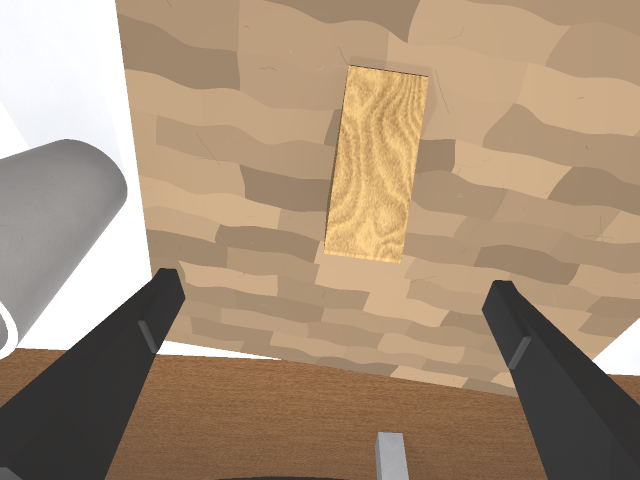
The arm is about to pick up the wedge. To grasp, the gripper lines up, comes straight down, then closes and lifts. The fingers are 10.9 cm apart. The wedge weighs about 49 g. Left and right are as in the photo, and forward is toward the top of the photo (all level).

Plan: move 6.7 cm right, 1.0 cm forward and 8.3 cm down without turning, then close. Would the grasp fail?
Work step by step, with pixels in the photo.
Open fingertips: [358, 169] and [566, 174]
Their height above the table: 1.2 cm
Way in: a finger hits the wedge at [348, 204].
Answer: Yes.

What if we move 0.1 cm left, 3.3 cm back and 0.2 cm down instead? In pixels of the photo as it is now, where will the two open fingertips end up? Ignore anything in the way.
[199, 336] and [459, 347]

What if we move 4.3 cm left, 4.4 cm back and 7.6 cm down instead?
[177, 249] and [351, 255]

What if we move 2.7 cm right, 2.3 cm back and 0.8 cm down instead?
[265, 312] and [530, 323]

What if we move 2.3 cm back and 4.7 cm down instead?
[227, 254] and [441, 261]
